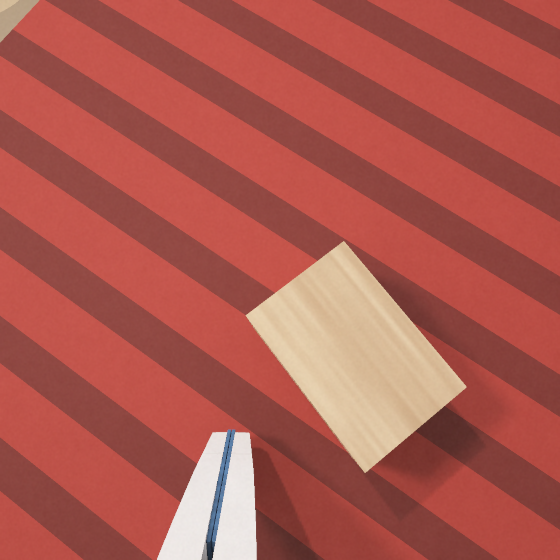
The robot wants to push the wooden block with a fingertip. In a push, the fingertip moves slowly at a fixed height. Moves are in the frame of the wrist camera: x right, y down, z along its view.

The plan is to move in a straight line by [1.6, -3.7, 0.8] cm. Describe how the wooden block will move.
It slides, and turns clockwise by about 30° (seen from above).

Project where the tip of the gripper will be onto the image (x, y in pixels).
[283, 322]

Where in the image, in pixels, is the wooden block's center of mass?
[347, 353]
